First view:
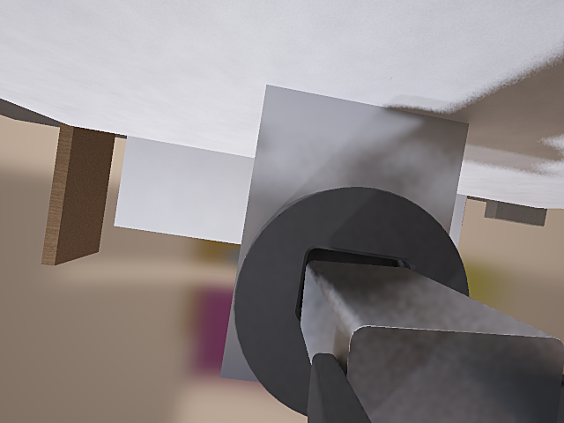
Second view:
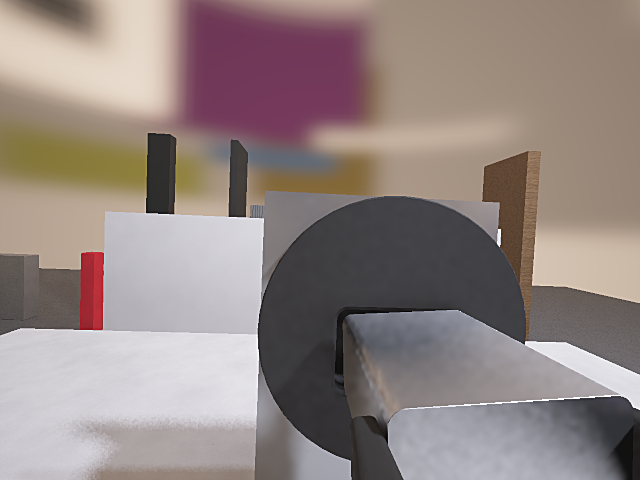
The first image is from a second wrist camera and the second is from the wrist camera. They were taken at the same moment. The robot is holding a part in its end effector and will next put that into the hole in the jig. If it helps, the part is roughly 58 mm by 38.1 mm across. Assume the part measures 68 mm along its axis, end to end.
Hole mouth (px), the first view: (356, 291)
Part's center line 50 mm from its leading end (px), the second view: (467, 428)
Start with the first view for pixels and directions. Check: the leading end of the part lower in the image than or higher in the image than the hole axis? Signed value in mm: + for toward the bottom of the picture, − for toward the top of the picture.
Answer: 2.5
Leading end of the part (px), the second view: (404, 352)
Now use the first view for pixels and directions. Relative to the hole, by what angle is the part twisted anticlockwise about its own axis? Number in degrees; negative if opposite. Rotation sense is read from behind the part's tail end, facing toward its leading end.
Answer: 4
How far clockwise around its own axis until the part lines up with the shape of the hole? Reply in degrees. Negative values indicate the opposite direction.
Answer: 4
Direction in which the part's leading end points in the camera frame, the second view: [-0.06, -0.03, 1.00]
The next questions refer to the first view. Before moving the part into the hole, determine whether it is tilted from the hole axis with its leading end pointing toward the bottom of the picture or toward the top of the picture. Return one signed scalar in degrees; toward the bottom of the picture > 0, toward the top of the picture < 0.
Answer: 0
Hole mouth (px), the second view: (397, 352)
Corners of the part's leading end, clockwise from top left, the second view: (342, 314), (463, 309), (464, 388), (344, 395)
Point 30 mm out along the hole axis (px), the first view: (382, 316)
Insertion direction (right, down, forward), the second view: [-0.06, -0.03, 1.00]
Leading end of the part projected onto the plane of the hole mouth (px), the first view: (353, 295)
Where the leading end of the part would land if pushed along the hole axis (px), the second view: (400, 347)
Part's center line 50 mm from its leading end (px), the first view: (413, 360)
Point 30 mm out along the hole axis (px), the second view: (424, 387)
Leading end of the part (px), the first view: (356, 299)
